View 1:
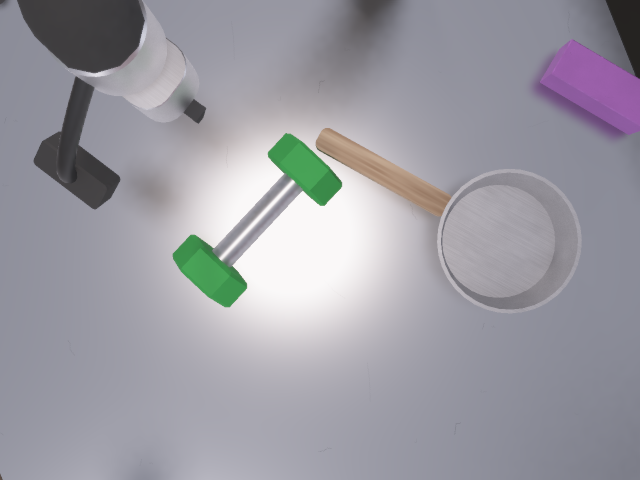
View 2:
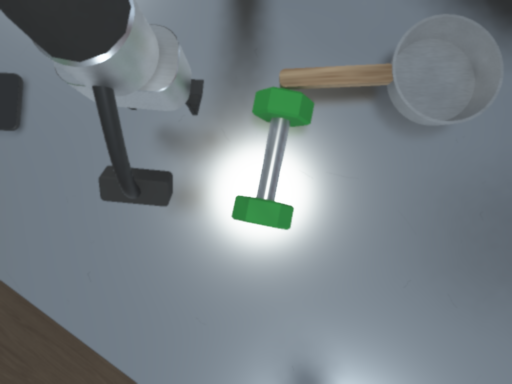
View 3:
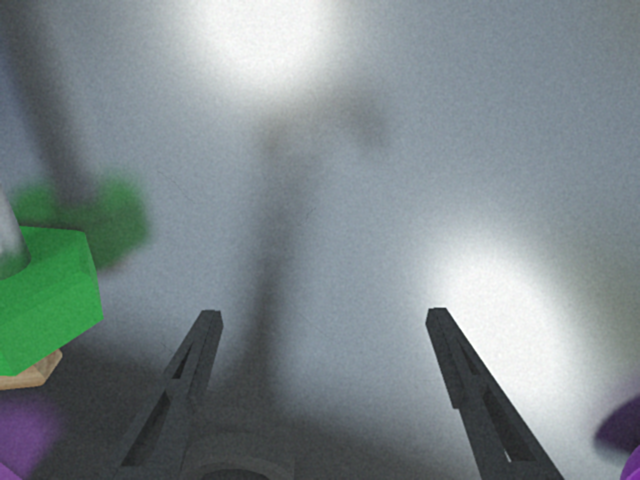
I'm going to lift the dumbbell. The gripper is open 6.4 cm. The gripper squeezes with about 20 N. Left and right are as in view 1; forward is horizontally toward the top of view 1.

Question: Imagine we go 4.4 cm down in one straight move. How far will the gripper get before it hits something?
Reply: All the way
